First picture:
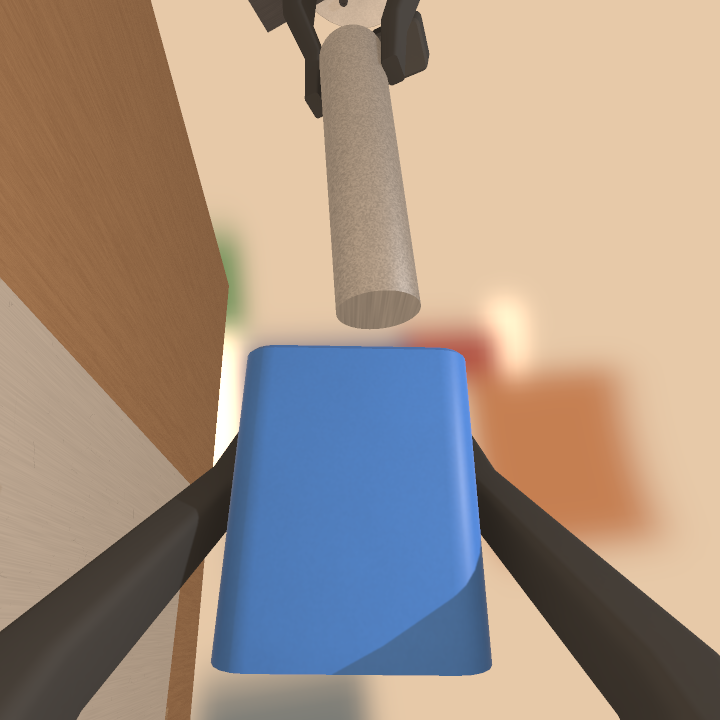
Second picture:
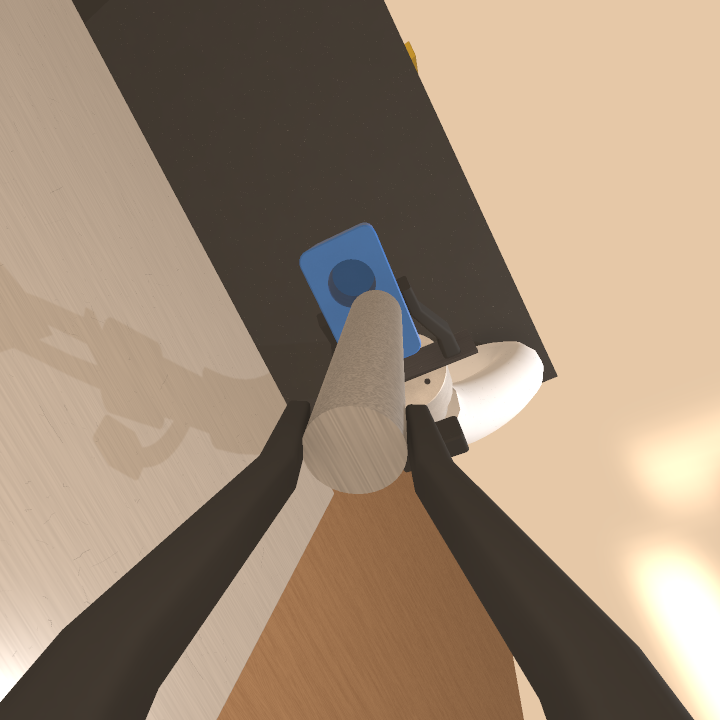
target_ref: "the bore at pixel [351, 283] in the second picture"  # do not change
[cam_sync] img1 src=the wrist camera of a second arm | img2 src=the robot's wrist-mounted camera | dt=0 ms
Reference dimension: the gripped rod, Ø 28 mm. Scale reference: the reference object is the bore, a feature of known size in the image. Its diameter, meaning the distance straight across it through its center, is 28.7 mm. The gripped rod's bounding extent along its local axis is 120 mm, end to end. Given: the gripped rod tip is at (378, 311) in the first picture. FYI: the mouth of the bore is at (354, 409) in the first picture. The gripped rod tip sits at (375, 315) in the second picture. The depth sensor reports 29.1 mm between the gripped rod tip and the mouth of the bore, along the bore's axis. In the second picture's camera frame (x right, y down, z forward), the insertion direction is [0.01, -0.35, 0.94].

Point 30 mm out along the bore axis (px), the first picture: (356, 330)
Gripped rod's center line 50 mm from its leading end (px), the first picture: (365, 190)
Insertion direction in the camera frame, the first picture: [-0.01, 0.93, -0.36]
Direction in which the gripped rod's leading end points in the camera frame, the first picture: [0.08, 0.94, -0.33]
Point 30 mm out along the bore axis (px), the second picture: (350, 293)
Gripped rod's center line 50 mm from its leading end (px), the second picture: (369, 351)
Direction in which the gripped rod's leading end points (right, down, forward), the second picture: [0.08, -0.40, 0.91]
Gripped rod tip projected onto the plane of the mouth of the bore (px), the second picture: (374, 303)
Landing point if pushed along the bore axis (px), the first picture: (378, 397)

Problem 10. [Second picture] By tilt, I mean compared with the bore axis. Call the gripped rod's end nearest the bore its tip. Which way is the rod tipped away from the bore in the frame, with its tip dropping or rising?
rising

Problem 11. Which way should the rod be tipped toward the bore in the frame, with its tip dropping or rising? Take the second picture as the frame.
dropping

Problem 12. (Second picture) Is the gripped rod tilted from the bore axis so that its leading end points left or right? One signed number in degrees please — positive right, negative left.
4

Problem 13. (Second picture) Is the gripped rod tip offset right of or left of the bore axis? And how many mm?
Right, 13 mm

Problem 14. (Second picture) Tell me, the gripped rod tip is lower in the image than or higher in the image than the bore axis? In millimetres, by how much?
Lower, 12 mm
